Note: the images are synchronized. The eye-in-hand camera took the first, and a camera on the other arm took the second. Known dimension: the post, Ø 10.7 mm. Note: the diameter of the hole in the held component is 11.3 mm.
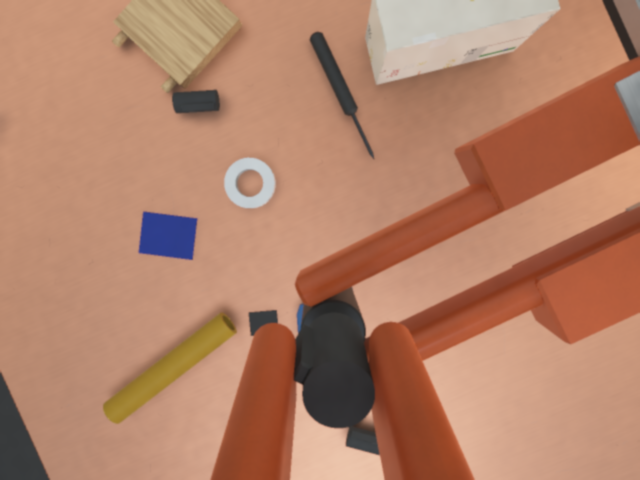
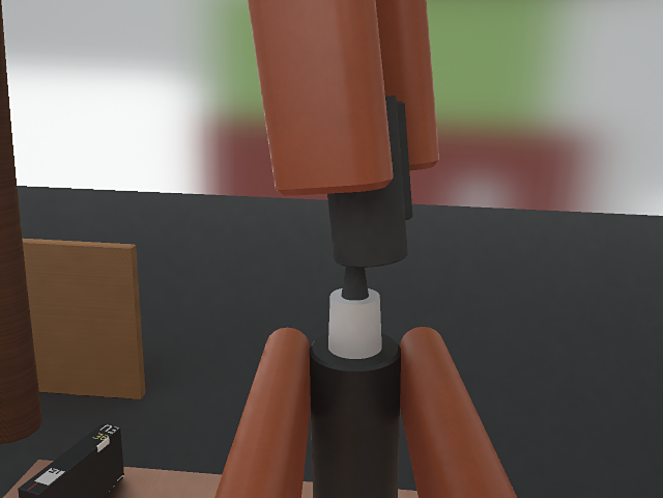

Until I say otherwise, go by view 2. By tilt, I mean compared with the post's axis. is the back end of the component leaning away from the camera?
yes

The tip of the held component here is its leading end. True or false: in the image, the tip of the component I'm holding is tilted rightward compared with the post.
True

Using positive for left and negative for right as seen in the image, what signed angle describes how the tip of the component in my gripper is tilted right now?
-5°

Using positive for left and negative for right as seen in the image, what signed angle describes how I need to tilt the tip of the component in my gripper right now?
5°

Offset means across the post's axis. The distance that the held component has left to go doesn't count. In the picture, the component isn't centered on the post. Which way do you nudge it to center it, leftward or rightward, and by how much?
Leftward, 3.0 mm

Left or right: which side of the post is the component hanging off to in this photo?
right

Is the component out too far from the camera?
No

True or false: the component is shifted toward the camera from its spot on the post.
True

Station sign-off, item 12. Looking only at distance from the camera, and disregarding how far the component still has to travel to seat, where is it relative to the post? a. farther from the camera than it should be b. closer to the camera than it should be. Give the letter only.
b
